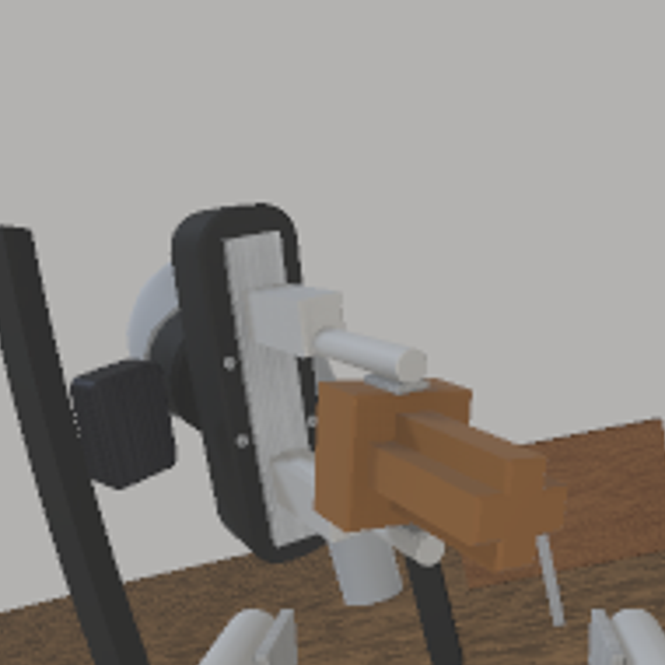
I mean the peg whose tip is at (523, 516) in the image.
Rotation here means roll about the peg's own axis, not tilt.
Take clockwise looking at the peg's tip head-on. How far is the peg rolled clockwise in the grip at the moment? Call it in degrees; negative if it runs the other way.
11
